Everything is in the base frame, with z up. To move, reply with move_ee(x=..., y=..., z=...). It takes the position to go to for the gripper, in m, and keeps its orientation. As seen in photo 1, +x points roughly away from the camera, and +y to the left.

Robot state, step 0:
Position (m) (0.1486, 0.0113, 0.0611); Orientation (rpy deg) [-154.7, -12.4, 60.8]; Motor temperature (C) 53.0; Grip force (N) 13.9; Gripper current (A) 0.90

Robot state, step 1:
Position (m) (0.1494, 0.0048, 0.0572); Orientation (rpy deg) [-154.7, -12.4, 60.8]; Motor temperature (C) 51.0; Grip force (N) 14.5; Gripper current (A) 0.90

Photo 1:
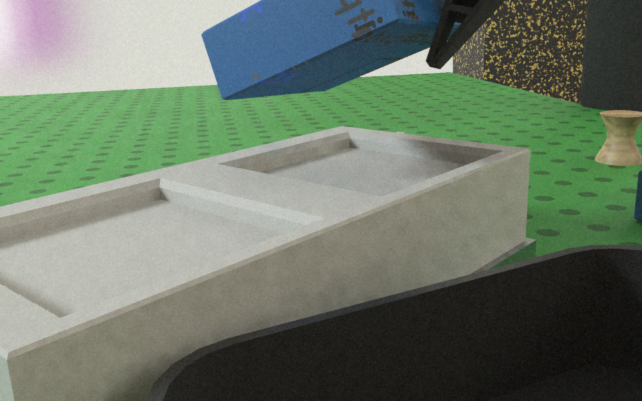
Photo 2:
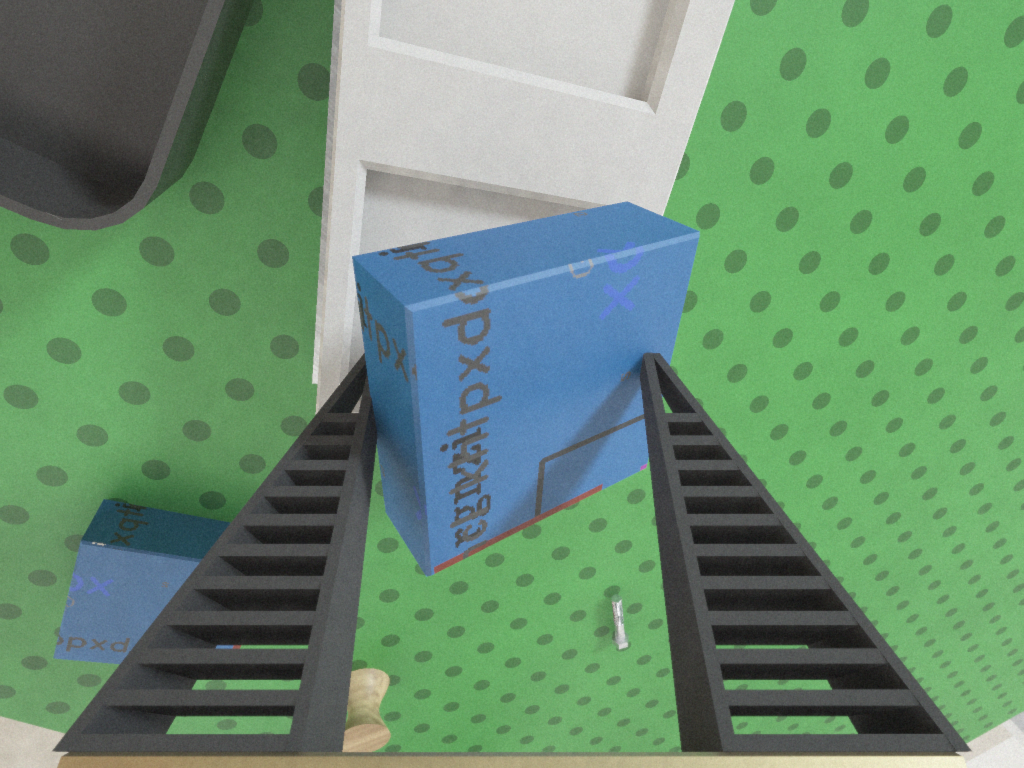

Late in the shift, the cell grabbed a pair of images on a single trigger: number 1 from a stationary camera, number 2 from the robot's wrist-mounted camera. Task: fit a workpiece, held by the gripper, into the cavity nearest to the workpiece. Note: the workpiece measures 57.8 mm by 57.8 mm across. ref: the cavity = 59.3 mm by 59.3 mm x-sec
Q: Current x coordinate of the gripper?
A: 0.1494 m
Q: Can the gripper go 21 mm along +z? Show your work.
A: Now at (0.1494, 0.0048, 0.0572)
Move by (0.0000, 0.0000, 0.0210)
x: 0.1494 + 0.0000 = 0.1494
y: 0.0048 + 0.0000 = 0.0048
z: 0.0572 + 0.0210 = 0.0782
So: move_ee(x=0.1494, y=0.0048, z=0.0782)
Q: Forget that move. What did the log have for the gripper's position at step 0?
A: (0.1486, 0.0113, 0.0611)
